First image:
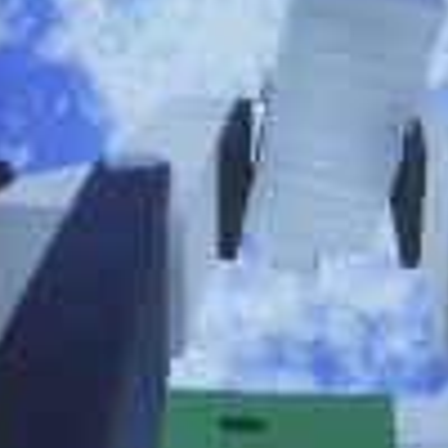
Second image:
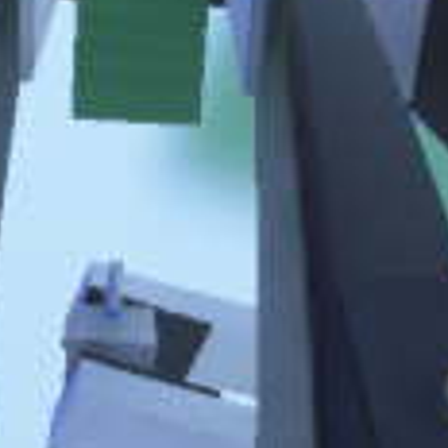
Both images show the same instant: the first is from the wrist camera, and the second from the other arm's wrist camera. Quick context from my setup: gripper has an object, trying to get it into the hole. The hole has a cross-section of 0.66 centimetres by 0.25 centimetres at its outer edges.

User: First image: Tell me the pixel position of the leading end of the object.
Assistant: [292, 270]
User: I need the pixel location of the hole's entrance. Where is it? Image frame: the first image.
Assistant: [242, 424]
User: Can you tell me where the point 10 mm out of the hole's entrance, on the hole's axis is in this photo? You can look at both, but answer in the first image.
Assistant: [241, 376]
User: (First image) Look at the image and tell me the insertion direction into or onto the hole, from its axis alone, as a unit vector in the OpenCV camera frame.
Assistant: [-0.03, 0.87, 0.50]
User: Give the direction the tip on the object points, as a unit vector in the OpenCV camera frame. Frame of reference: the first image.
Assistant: [-0.21, 0.84, 0.49]
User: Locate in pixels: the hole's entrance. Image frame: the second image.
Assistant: [131, 74]
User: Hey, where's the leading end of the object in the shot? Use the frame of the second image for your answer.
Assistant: [115, 266]
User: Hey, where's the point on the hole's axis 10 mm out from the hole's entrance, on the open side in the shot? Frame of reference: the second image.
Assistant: [128, 136]
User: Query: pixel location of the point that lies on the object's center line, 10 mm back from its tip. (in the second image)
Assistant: [112, 325]
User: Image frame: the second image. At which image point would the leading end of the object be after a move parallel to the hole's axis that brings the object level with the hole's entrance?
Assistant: [126, 87]
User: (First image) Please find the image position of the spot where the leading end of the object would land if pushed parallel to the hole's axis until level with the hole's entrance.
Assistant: [288, 422]
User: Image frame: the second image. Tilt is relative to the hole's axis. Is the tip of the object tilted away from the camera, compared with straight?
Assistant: Yes
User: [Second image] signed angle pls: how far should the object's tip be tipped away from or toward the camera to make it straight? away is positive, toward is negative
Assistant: -11°
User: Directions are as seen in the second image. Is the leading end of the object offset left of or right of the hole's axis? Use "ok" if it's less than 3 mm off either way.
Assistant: ok
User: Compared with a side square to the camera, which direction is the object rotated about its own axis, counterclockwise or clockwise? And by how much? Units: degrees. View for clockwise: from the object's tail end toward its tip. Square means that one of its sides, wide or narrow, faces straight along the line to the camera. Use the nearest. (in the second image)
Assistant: Can't tell exactly from this view: probably between 8 degrees clockwise and 35 degrees counterclockwise. A closer look or another angle would help.
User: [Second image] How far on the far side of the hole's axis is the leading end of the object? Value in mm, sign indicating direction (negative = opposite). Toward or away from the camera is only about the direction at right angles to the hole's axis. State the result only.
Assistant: -6.6
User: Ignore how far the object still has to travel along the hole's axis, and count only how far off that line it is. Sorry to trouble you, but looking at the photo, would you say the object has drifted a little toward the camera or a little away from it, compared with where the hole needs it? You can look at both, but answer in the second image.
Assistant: toward
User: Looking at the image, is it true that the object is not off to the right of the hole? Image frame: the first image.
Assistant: No
